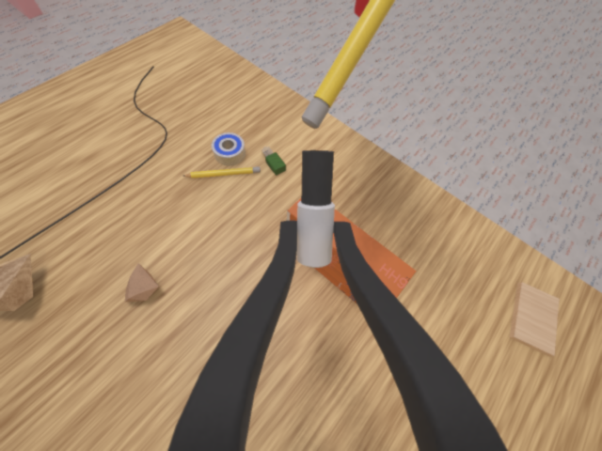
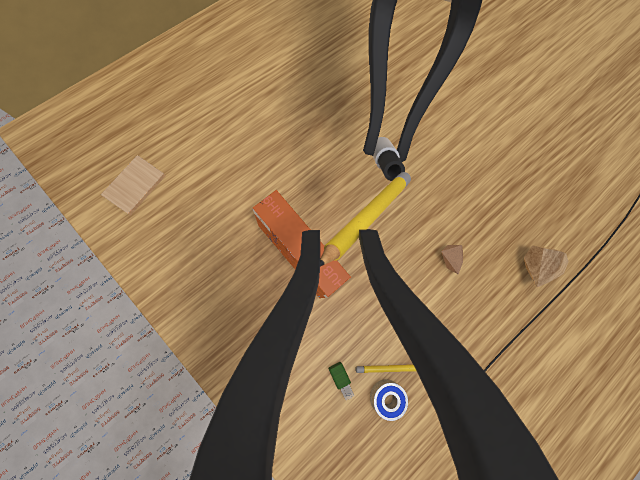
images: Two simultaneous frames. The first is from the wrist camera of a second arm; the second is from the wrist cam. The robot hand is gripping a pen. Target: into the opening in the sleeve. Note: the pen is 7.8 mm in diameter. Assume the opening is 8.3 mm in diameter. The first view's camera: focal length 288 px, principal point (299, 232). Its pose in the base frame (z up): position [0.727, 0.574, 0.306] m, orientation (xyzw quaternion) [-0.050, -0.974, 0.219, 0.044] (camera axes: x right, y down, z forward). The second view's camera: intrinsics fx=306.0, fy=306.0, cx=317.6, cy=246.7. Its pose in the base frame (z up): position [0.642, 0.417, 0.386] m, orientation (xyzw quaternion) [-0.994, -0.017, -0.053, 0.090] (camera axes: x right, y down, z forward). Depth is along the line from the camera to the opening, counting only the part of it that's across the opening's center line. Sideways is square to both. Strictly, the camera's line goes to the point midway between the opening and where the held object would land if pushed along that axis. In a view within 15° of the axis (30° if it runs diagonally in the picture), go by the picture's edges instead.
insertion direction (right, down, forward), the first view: [-0.02, 0.94, 0.33]
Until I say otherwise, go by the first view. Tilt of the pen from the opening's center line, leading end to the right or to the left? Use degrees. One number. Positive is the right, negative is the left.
-30.4
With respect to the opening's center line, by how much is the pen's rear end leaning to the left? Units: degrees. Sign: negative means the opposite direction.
-30.4
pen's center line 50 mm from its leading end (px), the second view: (369, 213)
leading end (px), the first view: (308, 124)
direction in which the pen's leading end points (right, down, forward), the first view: [-0.53, 0.83, 0.16]
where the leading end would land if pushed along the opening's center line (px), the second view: (401, 171)
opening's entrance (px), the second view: (394, 171)
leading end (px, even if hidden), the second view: (404, 178)
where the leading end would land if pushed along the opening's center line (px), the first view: (307, 151)
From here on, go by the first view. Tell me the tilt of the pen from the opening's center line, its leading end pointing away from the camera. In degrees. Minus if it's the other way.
-10.0
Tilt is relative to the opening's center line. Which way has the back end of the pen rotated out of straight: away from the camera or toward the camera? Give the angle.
Away from the camera, 10.0°
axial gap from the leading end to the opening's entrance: 9.8 mm
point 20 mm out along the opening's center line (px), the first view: (320, 96)
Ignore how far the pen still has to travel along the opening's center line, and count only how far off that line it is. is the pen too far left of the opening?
yes
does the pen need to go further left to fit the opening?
no
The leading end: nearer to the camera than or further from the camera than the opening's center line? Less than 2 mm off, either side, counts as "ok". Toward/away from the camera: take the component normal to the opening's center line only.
ok
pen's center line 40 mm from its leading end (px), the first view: (367, 26)
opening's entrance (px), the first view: (318, 151)
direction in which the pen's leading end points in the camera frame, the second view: [0.52, -0.49, 0.70]
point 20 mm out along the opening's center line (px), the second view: (402, 184)
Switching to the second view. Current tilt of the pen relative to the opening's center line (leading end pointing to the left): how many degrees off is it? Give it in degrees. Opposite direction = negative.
-25.7
